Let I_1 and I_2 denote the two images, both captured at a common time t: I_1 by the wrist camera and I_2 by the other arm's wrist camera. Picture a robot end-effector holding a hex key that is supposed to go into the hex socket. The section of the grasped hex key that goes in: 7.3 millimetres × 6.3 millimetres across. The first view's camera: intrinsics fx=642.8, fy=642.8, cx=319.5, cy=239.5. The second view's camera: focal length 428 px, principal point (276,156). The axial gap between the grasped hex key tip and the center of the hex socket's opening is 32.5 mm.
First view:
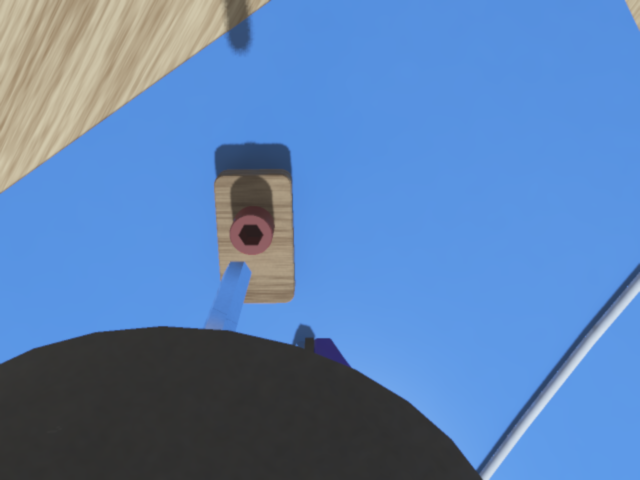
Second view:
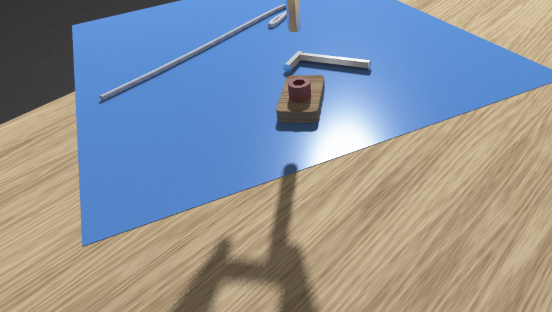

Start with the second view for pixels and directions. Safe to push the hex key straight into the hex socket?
Yes. It's lined up and straight, so slide it straight in.
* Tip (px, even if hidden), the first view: (238,271)
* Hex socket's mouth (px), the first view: (250,235)
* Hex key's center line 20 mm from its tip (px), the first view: (227,303)
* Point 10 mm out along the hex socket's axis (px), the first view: (247,245)
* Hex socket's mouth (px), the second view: (299,82)
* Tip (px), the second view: (294,30)
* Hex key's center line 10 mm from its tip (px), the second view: (293,12)
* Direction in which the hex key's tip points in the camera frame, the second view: [0.11, 0.79, 0.61]
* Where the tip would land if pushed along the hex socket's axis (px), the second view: (298,82)
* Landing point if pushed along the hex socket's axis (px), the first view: (250,234)
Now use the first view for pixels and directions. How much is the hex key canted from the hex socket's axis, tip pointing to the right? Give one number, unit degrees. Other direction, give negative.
0
